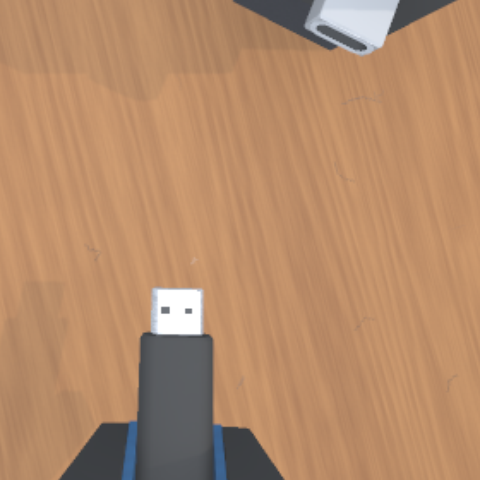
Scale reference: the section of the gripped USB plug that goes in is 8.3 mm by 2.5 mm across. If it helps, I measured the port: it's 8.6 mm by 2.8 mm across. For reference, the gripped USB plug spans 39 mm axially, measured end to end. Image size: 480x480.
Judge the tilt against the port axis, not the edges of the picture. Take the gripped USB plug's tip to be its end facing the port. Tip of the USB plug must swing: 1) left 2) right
2

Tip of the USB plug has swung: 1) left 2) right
1

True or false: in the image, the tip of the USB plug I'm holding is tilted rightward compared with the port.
False

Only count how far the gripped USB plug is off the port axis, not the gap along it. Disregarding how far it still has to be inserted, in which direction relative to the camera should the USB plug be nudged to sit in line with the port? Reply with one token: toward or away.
toward

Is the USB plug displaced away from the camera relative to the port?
Yes

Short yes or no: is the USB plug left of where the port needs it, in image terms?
Yes

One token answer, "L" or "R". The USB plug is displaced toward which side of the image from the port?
L

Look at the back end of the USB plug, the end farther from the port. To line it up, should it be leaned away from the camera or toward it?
Away

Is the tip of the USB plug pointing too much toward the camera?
No

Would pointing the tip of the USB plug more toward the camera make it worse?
No
